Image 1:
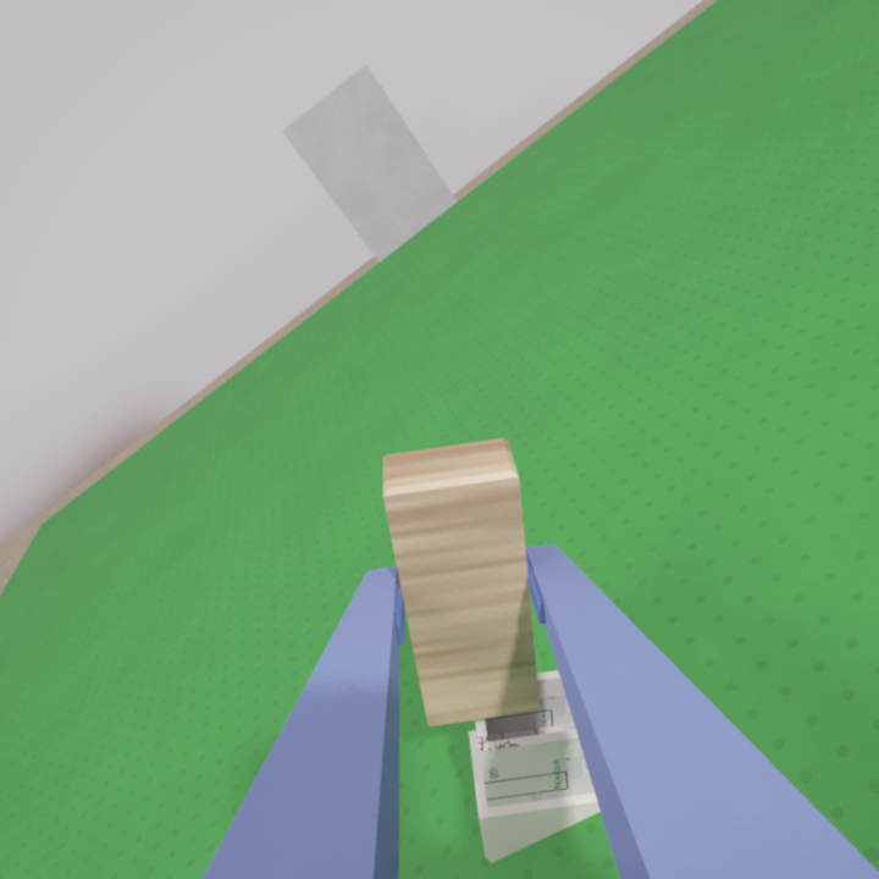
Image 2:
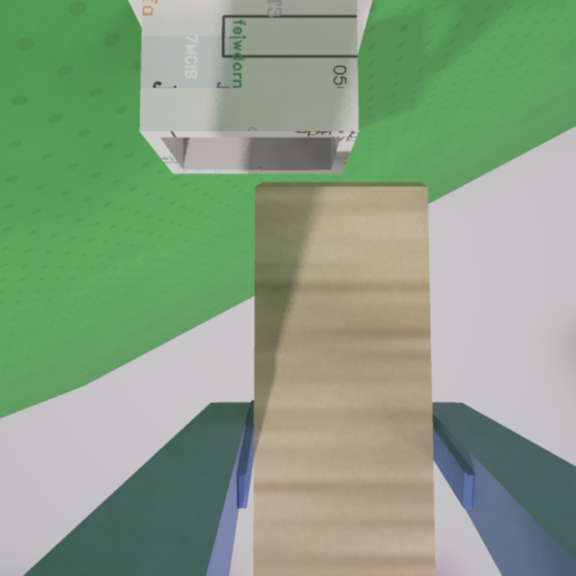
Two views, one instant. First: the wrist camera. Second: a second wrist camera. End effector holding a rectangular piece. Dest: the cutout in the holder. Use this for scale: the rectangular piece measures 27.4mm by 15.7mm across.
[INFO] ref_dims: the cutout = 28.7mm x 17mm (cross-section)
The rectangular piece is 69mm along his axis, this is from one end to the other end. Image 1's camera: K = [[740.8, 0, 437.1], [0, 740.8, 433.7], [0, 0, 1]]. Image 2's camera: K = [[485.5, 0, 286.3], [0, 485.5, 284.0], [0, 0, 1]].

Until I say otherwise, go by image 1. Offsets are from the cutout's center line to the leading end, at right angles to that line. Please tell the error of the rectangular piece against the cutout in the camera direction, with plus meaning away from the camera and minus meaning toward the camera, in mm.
-1.1 mm
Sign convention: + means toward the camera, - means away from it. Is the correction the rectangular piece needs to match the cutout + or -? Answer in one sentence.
The correction is -.
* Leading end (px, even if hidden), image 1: [481, 696]
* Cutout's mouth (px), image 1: [539, 706]
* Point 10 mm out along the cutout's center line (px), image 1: [536, 678]
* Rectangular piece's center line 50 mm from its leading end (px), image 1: [458, 536]
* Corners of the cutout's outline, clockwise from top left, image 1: [480, 688], [586, 673], [603, 725], [487, 741]
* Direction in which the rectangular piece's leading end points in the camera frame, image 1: [0.13, 0.87, 0.47]
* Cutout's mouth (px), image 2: [253, 155]
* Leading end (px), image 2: [336, 192]
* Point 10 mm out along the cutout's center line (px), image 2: [253, 211]
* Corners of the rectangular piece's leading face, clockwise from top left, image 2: [262, 181], [419, 181], [399, 202], [265, 202]
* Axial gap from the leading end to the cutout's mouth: 6.8 mm
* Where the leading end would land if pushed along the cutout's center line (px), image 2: [336, 154]
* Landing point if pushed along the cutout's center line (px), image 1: [483, 715]
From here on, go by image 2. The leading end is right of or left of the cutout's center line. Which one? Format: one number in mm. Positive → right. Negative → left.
14.4
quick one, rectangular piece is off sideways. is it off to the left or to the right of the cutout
to the right
